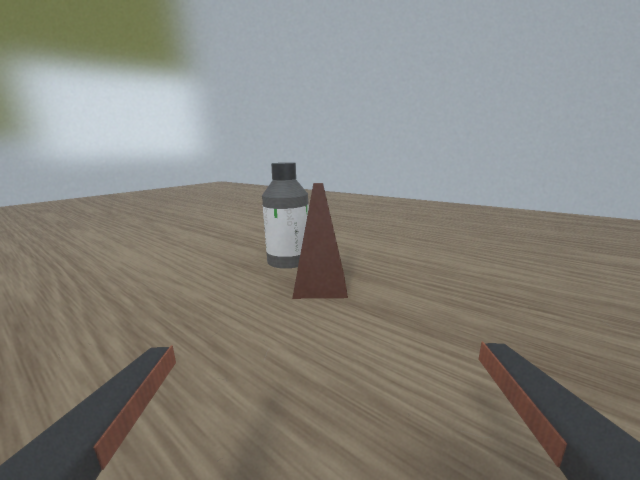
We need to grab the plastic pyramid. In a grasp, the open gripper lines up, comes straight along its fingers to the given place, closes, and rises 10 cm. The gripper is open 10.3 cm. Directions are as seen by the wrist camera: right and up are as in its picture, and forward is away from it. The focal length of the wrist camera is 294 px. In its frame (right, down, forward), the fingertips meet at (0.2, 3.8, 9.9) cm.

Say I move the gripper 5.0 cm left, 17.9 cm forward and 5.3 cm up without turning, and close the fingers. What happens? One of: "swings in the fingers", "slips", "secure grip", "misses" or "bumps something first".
bumps something first
